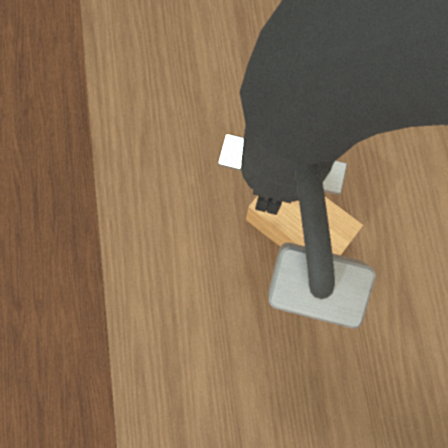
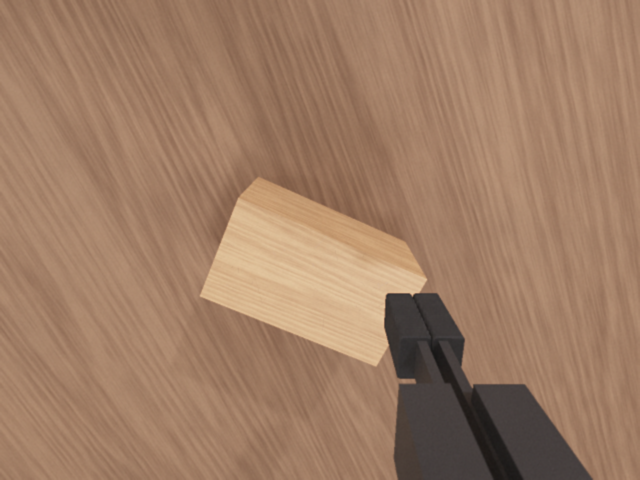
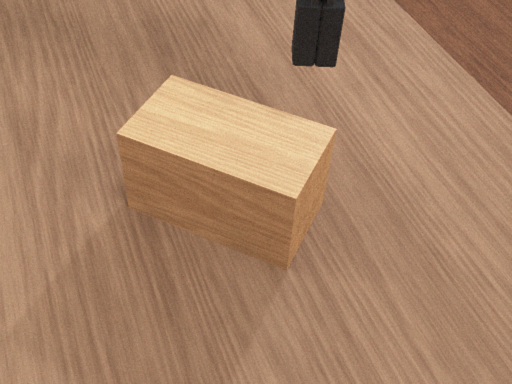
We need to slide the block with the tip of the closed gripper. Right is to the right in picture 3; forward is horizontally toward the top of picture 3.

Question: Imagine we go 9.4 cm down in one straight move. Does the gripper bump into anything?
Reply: Yes
